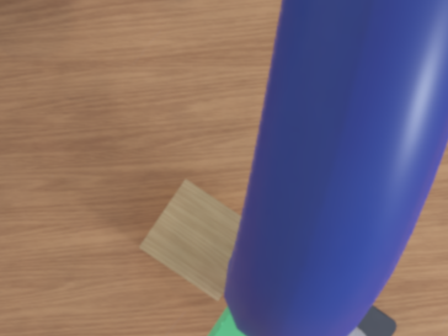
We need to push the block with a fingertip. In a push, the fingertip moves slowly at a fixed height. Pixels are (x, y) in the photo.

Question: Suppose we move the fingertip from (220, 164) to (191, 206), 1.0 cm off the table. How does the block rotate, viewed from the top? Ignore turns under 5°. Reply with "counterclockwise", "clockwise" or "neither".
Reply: counterclockwise
